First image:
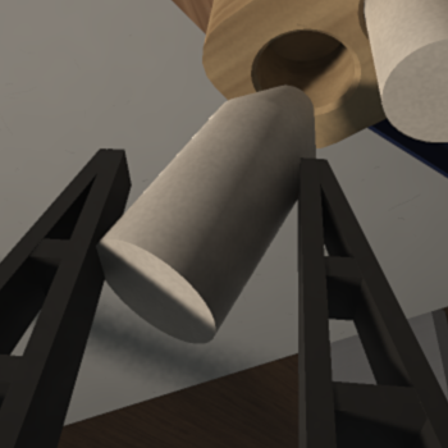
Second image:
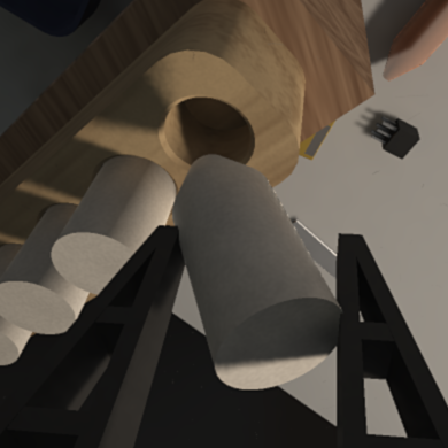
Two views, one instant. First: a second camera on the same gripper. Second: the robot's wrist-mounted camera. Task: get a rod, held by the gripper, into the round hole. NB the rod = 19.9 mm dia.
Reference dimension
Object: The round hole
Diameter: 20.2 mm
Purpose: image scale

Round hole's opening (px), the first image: (305, 75)
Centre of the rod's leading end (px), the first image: (292, 105)
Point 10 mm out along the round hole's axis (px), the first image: (306, 106)
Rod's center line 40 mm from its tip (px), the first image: (171, 267)
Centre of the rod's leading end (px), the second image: (209, 172)
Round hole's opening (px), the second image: (206, 138)
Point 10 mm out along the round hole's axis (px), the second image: (197, 164)
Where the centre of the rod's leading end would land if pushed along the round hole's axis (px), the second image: (218, 142)
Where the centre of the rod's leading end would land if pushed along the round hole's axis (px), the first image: (292, 70)

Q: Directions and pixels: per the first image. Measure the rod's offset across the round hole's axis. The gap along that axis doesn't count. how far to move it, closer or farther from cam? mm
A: farther, 1 mm

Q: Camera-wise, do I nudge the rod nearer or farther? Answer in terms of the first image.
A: farther

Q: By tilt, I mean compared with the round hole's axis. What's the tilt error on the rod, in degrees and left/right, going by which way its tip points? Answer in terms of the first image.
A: 25° right

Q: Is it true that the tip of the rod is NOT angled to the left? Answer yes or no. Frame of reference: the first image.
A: yes

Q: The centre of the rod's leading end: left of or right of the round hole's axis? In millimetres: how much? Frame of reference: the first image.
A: Left, 3 mm

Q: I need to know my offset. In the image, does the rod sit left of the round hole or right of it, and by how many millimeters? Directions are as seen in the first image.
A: Left of it, 3 mm
